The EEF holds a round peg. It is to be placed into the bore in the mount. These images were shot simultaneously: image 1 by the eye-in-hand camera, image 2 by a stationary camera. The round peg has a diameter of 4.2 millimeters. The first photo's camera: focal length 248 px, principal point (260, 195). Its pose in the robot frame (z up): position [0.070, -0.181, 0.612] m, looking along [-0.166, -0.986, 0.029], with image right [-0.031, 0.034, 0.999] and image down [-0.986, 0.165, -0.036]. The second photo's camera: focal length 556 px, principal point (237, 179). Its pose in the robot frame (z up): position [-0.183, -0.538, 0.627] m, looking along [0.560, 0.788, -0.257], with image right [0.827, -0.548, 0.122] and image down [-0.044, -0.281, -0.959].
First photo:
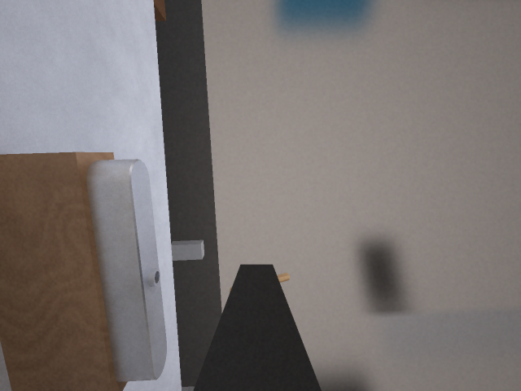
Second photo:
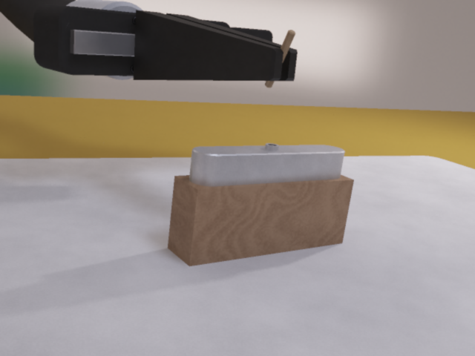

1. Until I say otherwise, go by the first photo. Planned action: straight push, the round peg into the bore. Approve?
Not yet. Swing the round peg's rear end 10° toward the bottom of the picture and 27° toward the viewer, pivoting on its tip. Move the round peg 8 mm toward the top of the picture and 7 mm toward the viewer. Then guide it straight in.
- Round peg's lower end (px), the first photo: (230, 292)
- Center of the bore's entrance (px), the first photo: (157, 277)
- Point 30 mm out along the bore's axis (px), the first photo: (221, 274)
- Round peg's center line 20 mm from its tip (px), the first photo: (265, 282)
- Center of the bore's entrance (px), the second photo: (272, 144)
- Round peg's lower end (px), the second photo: (267, 86)
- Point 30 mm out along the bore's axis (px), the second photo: (279, 93)
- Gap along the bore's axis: 34 mm
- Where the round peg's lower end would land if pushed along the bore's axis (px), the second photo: (259, 145)
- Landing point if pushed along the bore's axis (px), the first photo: (160, 295)
